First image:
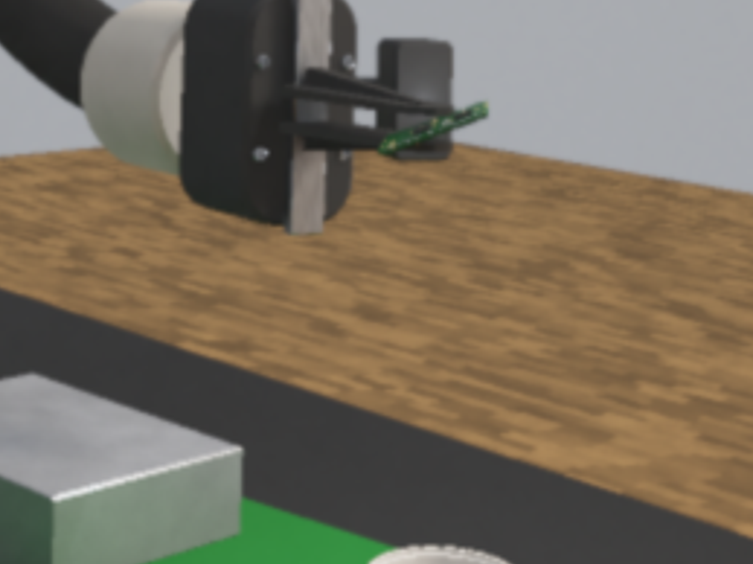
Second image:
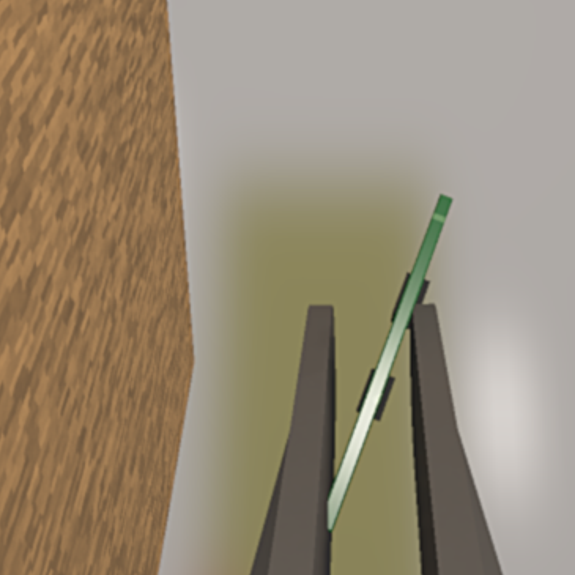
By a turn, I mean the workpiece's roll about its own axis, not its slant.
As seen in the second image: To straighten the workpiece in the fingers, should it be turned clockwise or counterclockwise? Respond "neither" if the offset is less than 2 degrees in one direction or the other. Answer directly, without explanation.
counterclockwise
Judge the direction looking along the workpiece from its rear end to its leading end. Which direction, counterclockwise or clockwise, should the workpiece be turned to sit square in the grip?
counterclockwise
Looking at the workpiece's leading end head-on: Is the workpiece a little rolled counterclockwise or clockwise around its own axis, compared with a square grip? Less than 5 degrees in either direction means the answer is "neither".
counterclockwise
